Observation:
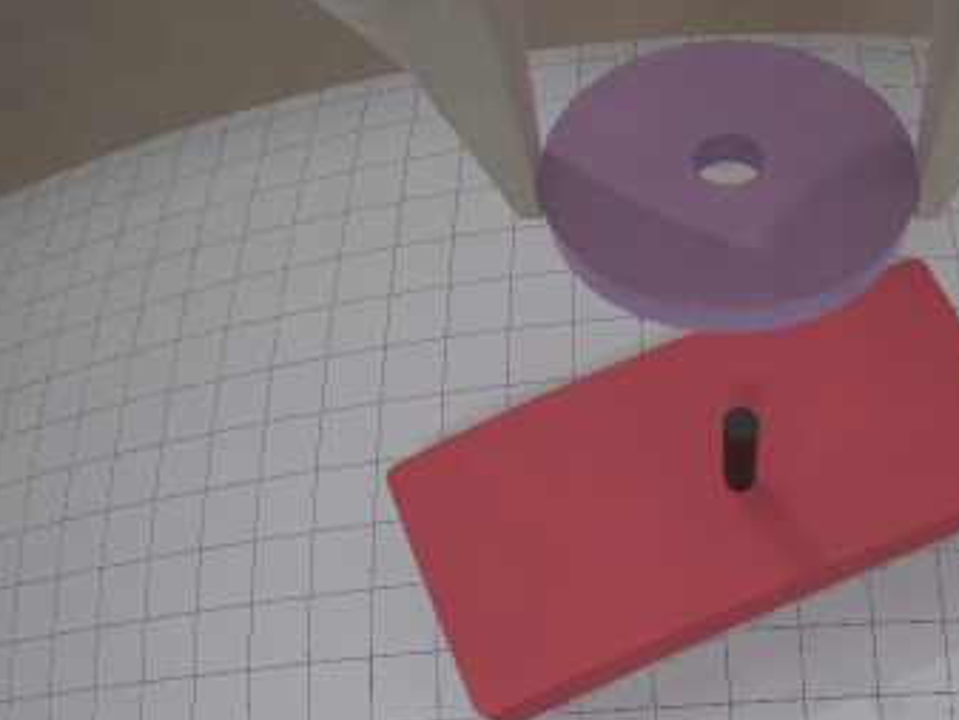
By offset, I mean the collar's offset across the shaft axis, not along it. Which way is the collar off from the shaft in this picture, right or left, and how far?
Left, 2.4 mm
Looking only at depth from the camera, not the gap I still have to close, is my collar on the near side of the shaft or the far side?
It's on the near side.
